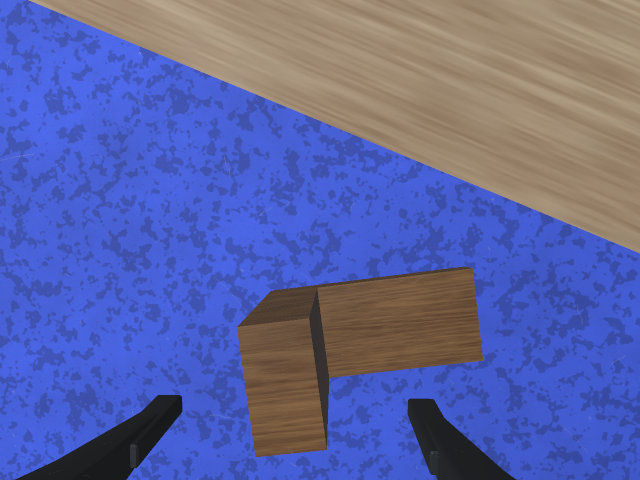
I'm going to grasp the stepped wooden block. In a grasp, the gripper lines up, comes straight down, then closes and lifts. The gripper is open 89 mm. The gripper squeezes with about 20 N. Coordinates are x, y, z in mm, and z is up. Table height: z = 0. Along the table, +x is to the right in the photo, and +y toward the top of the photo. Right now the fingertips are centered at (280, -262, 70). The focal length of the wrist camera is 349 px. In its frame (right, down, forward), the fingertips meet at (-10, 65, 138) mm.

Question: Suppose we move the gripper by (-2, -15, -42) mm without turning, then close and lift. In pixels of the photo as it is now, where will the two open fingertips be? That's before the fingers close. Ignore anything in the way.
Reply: (214, 390) and (385, 392)

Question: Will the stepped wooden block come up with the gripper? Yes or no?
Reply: Yes
